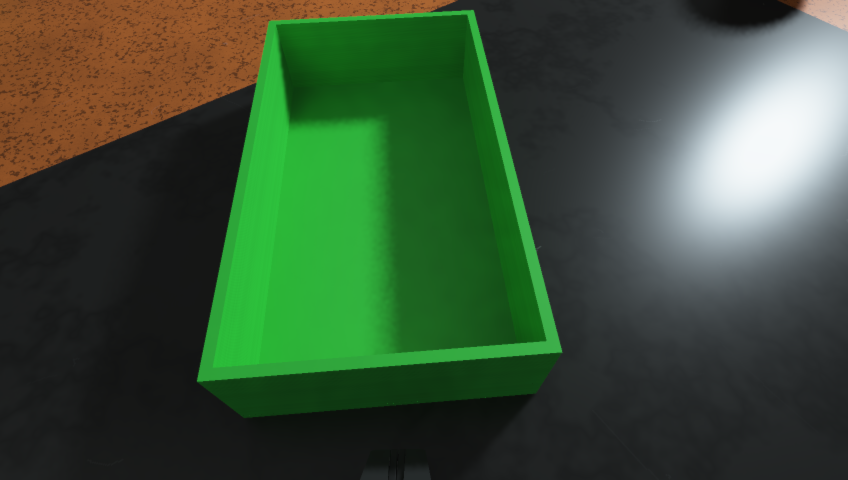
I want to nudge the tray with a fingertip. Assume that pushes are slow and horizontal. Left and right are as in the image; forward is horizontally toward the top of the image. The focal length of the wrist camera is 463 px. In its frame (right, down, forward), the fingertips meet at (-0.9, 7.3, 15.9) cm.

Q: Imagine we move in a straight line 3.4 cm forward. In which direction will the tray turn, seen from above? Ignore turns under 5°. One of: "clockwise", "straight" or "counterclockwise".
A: straight

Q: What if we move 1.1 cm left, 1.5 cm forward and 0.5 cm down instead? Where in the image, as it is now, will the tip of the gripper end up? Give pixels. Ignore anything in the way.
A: (371, 411)

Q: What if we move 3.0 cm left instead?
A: (312, 453)
